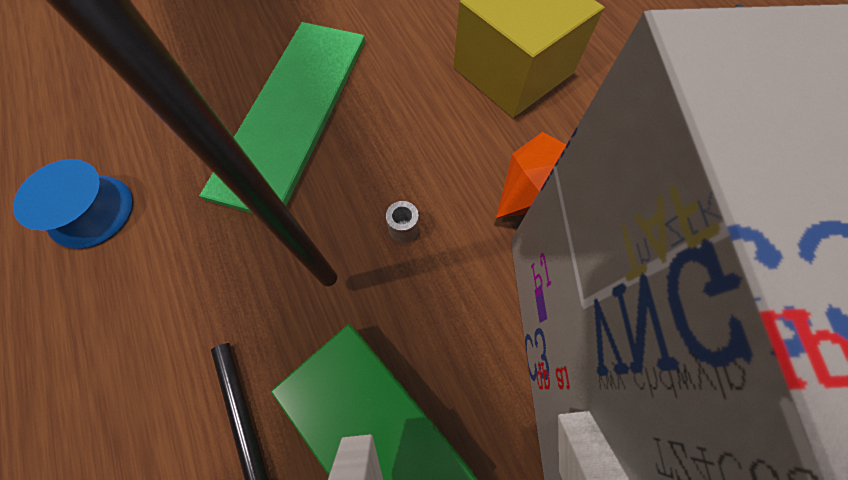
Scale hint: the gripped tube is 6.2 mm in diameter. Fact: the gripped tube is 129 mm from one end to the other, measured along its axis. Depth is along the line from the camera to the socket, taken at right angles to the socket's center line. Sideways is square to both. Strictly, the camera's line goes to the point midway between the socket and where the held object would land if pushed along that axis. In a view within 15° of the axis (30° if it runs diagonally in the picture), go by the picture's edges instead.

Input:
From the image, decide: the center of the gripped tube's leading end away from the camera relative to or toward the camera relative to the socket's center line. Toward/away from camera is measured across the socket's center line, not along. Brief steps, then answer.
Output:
Leading end at (328, 277), socket at (402, 215)
Gap along the axis ≈ 0.2 mm
Pushed straight in, it lands at (328, 278)
Its miss has a component of 31.4 px toward the camera
Scale that way ≈ 2.54 px/mm
Offset = 31.4 / 2.54 = 12.4 mm
Final answer: toward

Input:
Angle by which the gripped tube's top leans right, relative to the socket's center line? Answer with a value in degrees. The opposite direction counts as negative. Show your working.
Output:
Leading end at (328, 277)
50 mm back along its center line: (274, 214)
If it were straight, that would be at (274, 214)
The difference has a component of 0.0 px right
At about 4.67 px/mm, that's 0.0 / 4.67 = 0.0 mm
Its top leans asin(0.0 / 50) = 0° that way
Final answer: 0

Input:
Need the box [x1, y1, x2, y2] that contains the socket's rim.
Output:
[392, 206, 412, 224]

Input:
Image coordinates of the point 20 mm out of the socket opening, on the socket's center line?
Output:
(398, 188)

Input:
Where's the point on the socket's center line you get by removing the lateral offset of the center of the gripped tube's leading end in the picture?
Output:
(402, 215)
